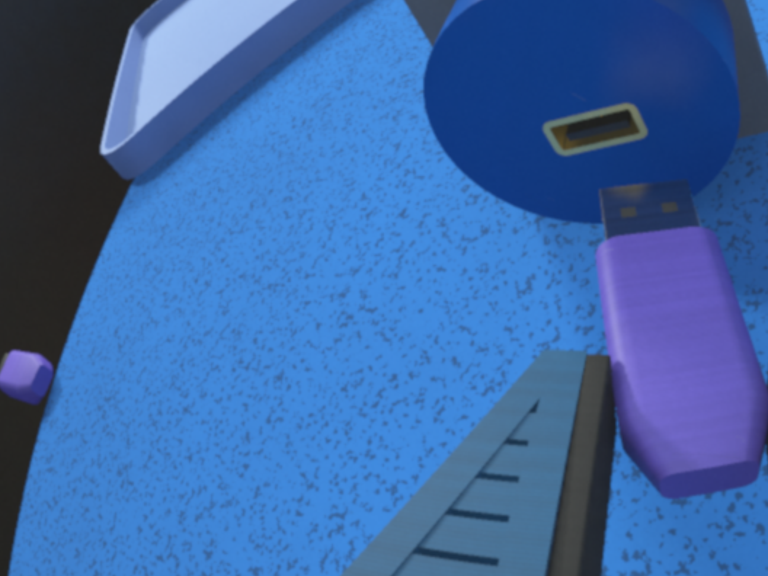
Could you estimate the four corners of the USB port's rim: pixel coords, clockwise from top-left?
[548, 127], [629, 108], [641, 133], [562, 150]
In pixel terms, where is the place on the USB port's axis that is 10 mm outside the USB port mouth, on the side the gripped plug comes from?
[586, 181]
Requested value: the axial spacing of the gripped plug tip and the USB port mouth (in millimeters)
9.2 mm
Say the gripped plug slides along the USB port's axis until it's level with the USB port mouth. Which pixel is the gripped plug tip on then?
[647, 148]
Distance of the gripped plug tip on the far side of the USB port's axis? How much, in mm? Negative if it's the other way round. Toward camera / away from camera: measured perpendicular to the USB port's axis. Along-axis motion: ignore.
+2.5
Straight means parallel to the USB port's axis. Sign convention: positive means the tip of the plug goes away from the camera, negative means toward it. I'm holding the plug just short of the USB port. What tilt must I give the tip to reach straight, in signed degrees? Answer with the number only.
-11
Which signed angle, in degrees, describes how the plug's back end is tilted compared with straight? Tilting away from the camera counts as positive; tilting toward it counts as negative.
-11°
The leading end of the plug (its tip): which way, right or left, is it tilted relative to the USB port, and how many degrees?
Left, 9°
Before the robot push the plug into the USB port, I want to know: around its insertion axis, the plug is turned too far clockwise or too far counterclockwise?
Too far clockwise
